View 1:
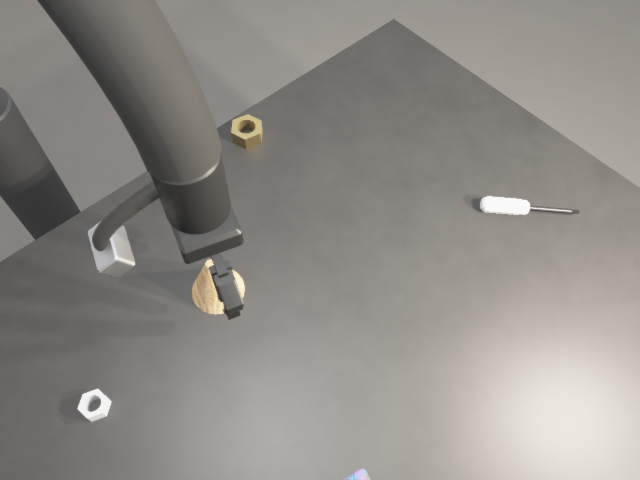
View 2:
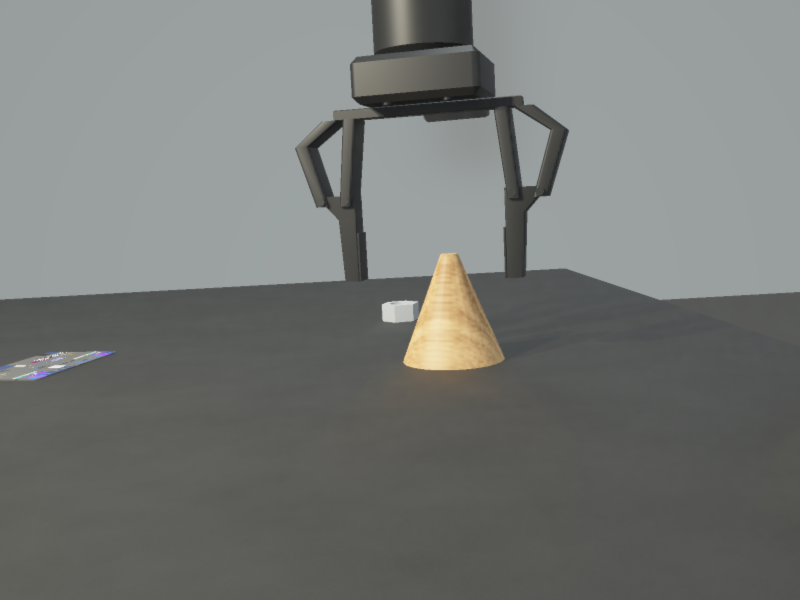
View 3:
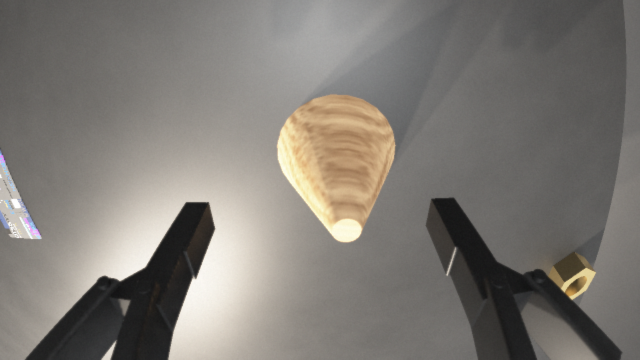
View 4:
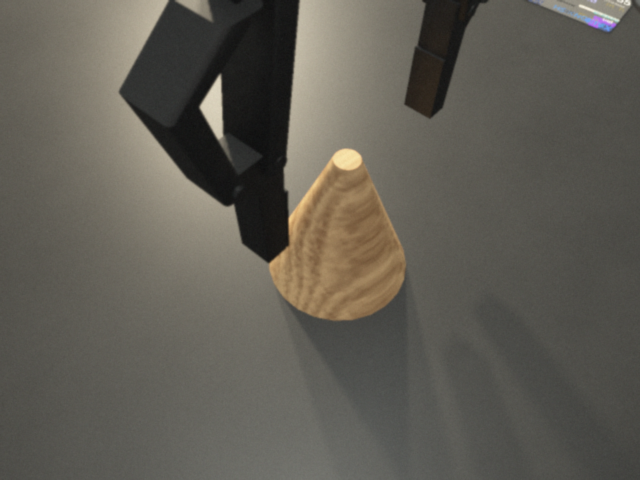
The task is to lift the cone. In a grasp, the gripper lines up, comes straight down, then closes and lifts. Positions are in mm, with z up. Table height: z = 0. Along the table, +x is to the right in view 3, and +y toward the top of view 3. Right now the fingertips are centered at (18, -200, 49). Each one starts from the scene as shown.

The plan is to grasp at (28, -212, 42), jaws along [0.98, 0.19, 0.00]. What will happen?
It slips out as the fingers close.

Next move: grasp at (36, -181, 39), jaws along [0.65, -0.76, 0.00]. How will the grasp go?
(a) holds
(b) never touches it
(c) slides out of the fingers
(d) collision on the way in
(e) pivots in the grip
c

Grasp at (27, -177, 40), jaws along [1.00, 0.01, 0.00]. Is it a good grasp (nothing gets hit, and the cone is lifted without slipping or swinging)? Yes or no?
No
